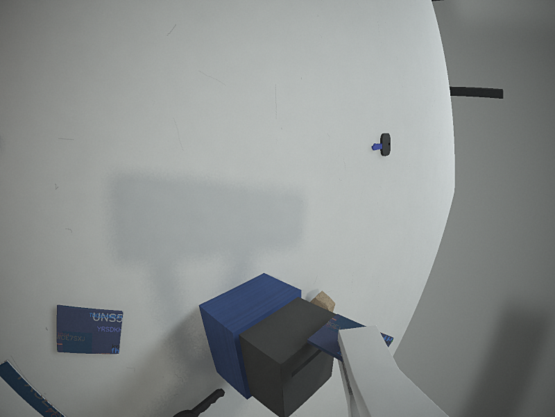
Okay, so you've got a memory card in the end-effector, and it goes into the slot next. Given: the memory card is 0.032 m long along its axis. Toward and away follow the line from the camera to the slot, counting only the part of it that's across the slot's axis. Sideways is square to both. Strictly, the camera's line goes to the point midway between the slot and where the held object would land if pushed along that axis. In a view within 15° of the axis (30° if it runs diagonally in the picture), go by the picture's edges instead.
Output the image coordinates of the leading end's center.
(322, 327)
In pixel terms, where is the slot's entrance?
(309, 360)
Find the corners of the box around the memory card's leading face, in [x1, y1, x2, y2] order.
[306, 313, 337, 342]
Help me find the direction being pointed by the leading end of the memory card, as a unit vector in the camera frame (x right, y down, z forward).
[-0.71, -0.17, 0.68]
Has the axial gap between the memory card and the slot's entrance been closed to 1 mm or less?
yes
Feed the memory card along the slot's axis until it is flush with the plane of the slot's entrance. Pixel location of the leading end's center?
(322, 327)
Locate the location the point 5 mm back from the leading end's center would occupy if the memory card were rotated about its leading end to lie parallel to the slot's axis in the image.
(331, 331)
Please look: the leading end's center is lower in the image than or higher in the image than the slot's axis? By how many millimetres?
higher, 17 mm
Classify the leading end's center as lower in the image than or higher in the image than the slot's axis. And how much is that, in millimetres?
higher, 17 mm
